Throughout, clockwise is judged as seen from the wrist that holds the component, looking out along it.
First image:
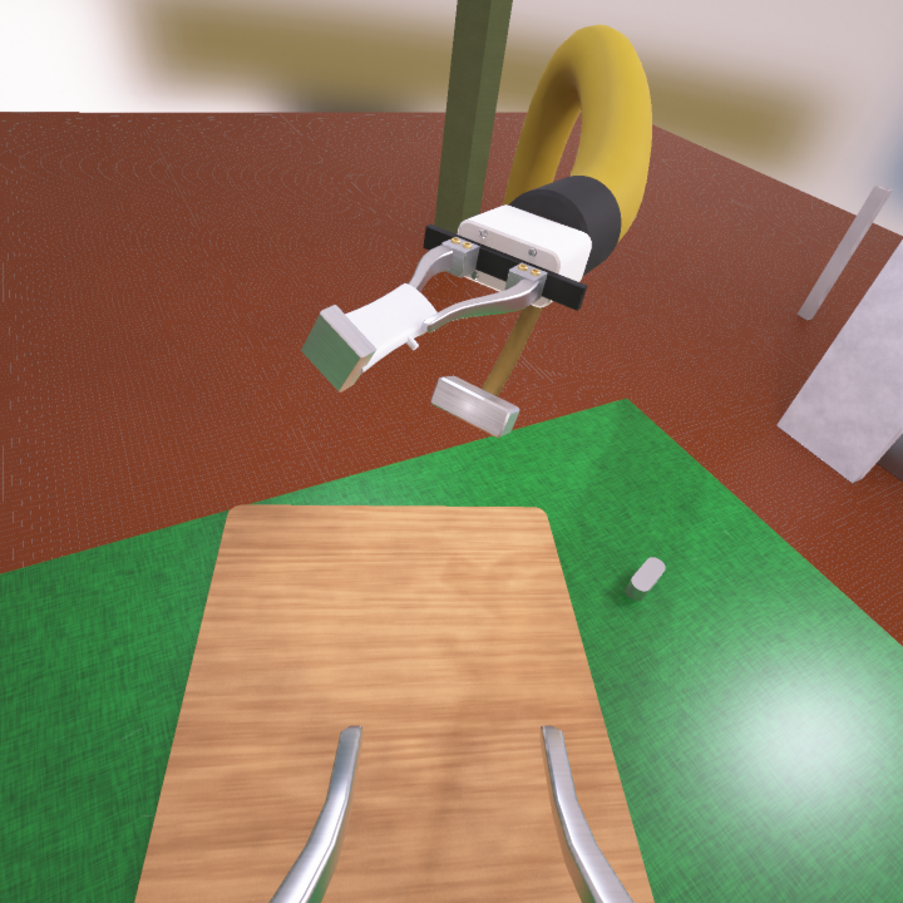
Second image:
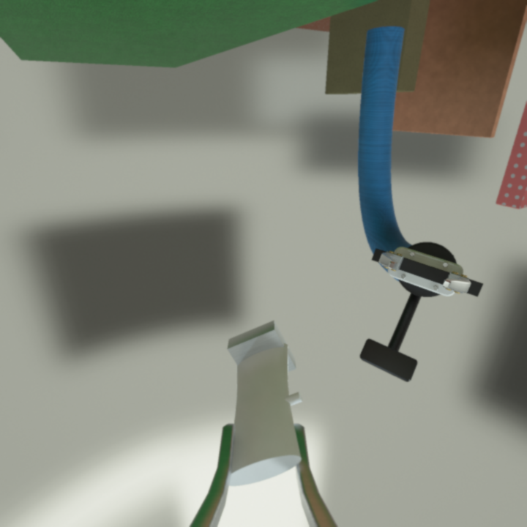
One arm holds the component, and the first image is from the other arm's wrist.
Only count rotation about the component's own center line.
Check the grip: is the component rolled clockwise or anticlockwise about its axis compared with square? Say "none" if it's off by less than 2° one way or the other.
Anticlockwise
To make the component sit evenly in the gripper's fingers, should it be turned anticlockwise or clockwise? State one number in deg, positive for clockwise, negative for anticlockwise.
25.8
